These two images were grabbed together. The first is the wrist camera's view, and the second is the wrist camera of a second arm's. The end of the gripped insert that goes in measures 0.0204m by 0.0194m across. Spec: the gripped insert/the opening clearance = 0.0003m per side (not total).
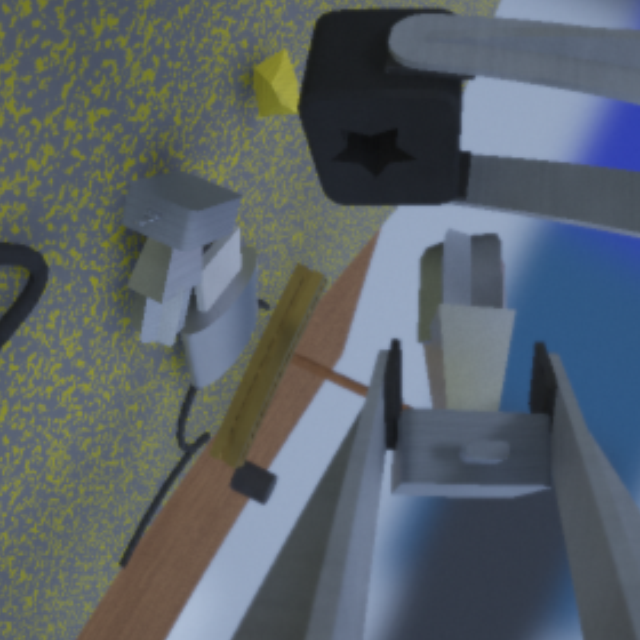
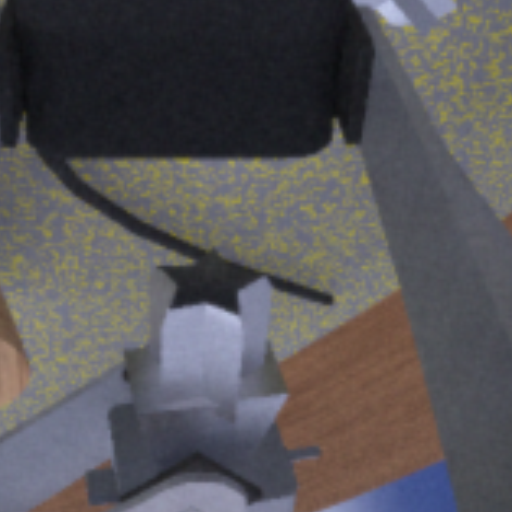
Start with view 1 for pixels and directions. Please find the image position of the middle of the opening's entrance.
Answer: (372, 151)
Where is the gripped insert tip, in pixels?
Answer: (465, 245)
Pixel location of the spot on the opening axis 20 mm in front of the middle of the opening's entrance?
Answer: (365, 223)
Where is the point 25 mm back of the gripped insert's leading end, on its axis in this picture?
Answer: (465, 347)
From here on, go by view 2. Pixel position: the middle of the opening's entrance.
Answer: (159, 97)
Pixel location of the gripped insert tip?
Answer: (208, 282)
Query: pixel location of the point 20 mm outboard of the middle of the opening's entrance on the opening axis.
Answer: (158, 195)
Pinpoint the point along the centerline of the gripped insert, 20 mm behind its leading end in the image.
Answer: (204, 369)
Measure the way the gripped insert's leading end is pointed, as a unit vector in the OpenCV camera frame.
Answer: [0.00, -0.90, -0.44]
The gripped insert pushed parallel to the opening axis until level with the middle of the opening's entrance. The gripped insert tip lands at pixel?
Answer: (214, 170)
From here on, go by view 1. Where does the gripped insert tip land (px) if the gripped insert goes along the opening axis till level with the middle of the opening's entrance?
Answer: (466, 170)
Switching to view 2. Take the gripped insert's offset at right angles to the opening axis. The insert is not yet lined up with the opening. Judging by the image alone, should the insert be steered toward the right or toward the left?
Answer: Toward the left
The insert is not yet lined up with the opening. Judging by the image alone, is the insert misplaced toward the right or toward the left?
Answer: Toward the right
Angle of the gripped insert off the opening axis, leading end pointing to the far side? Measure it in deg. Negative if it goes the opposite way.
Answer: 0.0
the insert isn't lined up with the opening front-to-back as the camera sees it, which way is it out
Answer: forward, toward the camera
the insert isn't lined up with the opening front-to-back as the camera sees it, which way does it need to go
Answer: back, away from the camera
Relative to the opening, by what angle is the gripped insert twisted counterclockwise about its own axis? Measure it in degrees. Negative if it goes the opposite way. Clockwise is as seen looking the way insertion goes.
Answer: -8.9
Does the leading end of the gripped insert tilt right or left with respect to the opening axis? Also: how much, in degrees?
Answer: 0.0°
